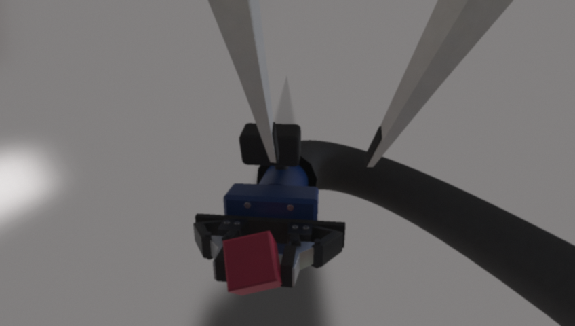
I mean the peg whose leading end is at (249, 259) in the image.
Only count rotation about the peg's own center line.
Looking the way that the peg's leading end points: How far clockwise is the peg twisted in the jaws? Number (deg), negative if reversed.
16
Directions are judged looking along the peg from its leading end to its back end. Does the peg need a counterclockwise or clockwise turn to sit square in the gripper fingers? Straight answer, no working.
clockwise
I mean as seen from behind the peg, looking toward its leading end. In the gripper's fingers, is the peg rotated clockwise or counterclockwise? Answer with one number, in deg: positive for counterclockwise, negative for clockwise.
-16
